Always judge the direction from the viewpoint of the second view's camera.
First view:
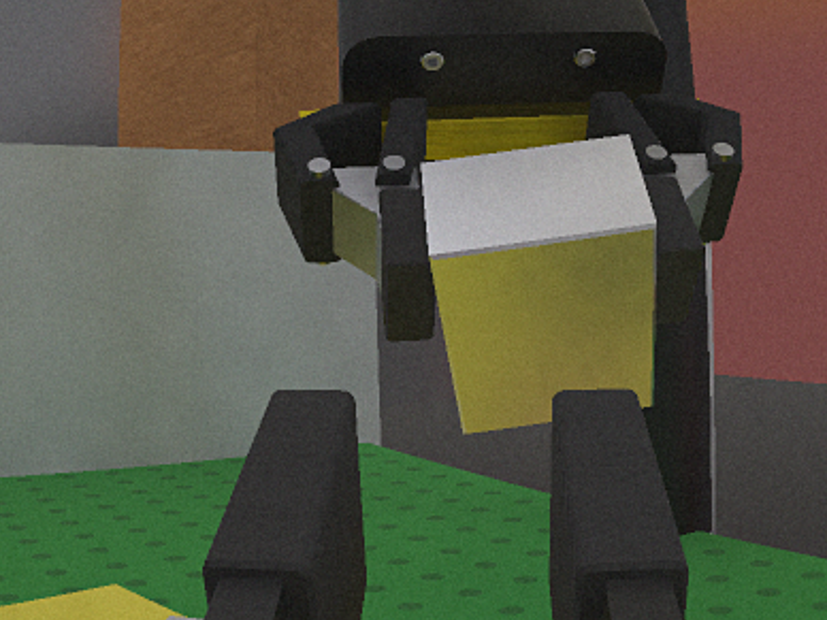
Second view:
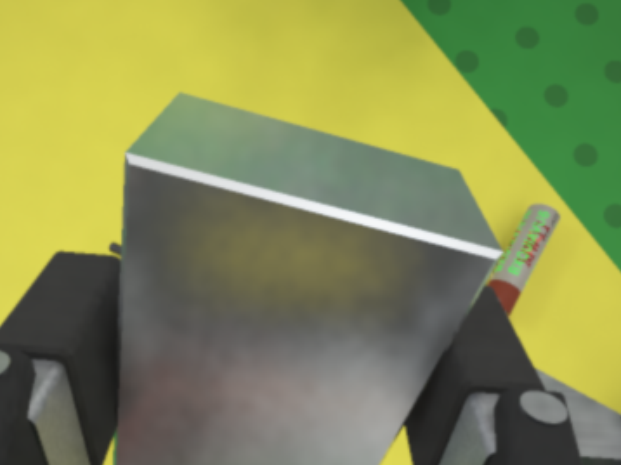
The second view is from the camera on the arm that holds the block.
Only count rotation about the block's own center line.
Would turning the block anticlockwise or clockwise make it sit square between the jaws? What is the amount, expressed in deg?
9° anticlockwise
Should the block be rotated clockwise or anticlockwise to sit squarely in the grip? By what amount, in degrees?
9° anticlockwise
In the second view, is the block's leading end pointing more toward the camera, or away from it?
Away
